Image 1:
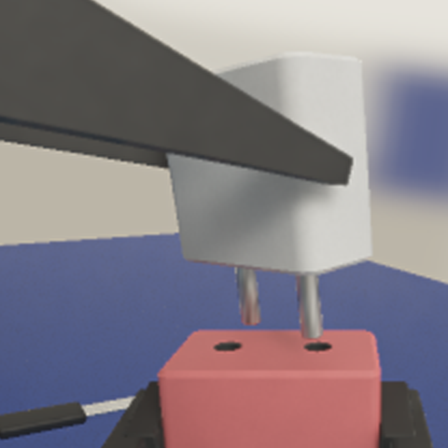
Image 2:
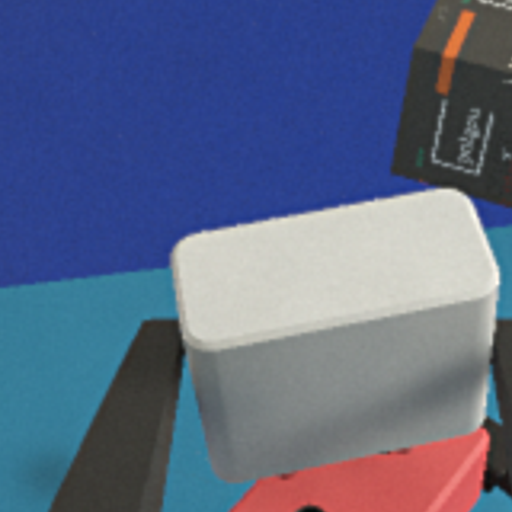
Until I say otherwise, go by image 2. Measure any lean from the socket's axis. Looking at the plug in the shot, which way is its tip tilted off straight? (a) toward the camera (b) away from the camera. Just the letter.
b
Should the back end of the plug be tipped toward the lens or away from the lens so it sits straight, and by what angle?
Away from the lens, 3.5°
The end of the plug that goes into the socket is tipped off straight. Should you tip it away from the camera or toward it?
toward
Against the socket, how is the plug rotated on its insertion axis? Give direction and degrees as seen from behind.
Clockwise 41.1°
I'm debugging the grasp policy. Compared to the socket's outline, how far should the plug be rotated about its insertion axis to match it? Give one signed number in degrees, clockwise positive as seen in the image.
-41.1°
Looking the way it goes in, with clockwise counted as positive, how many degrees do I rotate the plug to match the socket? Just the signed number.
-41.1
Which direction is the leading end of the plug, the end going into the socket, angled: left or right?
right
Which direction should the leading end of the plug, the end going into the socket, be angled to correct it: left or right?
left
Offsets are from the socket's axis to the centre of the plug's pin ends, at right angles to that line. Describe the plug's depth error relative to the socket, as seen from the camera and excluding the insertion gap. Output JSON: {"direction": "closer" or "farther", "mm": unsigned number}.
{"direction": "farther", "mm": 2.2}
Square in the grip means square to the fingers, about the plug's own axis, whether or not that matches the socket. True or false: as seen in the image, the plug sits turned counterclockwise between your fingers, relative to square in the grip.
True
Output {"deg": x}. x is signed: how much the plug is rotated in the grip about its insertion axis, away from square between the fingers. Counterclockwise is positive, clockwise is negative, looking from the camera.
{"deg": 11.8}
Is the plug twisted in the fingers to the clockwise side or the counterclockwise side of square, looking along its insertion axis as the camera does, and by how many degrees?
the counterclockwise side, 11.8 degrees
